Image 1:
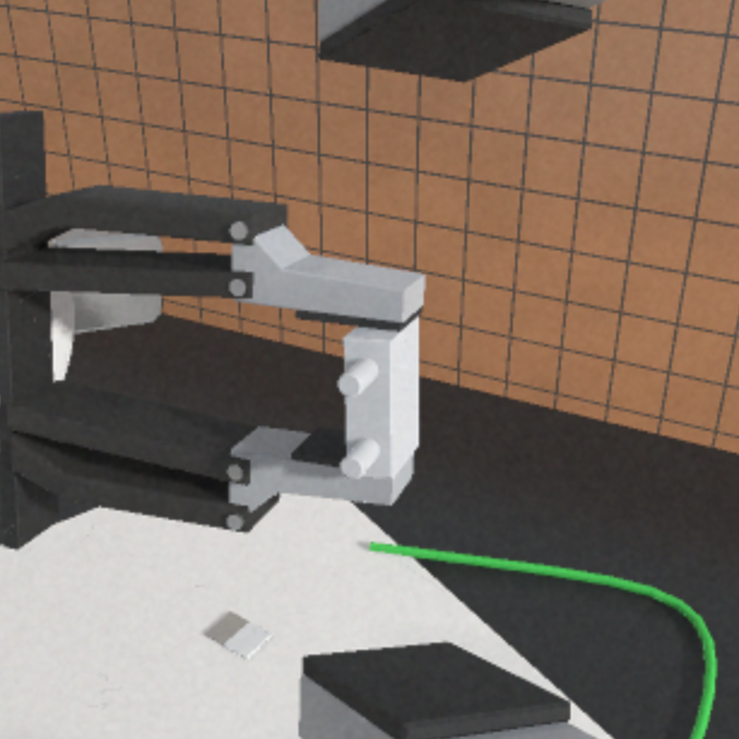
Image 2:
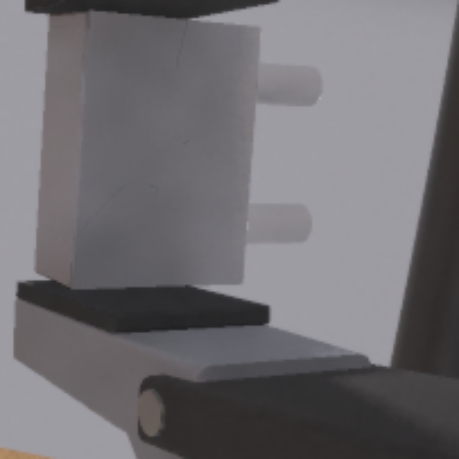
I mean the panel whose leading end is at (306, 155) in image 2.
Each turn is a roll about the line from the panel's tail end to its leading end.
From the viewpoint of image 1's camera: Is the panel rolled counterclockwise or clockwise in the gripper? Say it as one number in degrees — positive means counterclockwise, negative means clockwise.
4
